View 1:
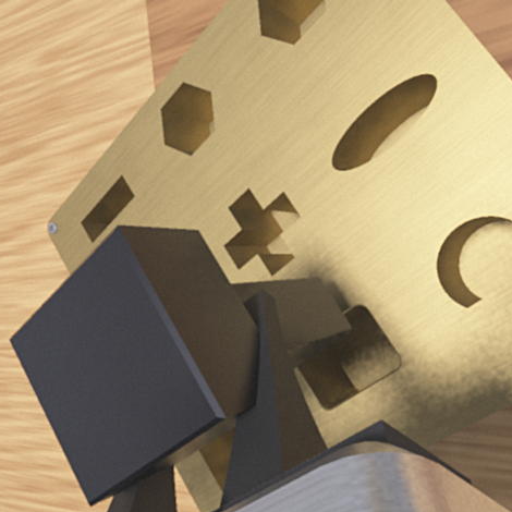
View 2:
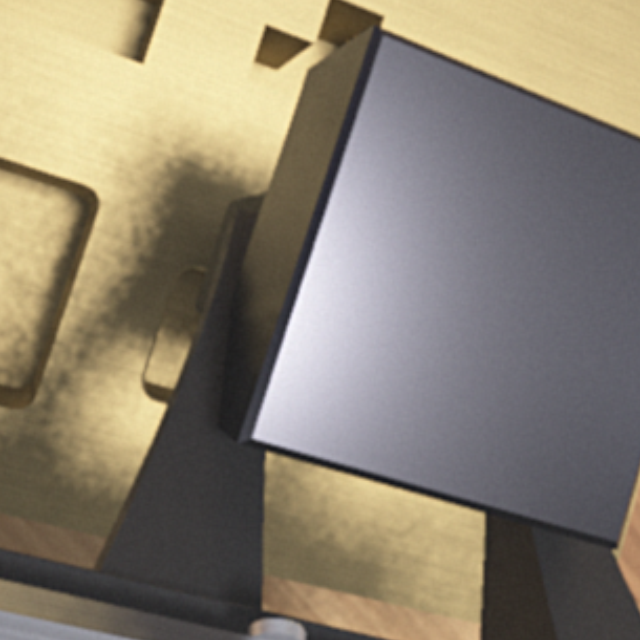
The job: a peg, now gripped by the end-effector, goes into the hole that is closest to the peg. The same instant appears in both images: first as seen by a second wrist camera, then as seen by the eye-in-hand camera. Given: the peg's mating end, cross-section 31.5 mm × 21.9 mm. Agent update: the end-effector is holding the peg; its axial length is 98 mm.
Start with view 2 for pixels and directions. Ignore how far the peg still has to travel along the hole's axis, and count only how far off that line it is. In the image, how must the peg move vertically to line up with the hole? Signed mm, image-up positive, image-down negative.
-15.0 mm
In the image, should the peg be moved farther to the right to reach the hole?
No
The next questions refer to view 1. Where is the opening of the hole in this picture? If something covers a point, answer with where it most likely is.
[342, 358]
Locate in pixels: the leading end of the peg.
[301, 326]
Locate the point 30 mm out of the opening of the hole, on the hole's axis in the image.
[308, 372]
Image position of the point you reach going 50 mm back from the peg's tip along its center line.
[224, 344]
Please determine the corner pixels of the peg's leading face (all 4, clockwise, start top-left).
[257, 325], [318, 279], [349, 328], [285, 371]
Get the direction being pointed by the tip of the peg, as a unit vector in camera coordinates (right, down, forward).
[0.55, -0.10, 0.83]
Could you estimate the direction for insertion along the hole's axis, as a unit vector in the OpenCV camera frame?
[0.55, -0.11, 0.83]
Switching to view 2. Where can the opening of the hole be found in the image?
[247, 354]
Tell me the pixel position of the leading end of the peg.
[290, 280]
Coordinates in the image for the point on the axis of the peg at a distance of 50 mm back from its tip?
[369, 286]
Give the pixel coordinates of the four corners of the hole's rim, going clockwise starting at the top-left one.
[181, 263], [349, 316], [311, 441], [138, 394]
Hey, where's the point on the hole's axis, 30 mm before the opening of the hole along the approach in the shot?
[280, 368]
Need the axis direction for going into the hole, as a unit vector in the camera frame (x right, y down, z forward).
[-0.32, 0.01, 0.95]
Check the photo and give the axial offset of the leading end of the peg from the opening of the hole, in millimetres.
15.7 mm
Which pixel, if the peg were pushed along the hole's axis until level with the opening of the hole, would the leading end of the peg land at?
[273, 278]
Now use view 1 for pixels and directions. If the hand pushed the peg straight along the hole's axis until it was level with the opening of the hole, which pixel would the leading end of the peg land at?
[319, 322]
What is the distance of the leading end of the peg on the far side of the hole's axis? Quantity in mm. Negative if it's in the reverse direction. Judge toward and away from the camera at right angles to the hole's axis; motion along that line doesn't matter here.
3.8
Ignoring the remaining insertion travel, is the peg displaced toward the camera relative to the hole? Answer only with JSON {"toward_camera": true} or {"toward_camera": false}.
{"toward_camera": false}
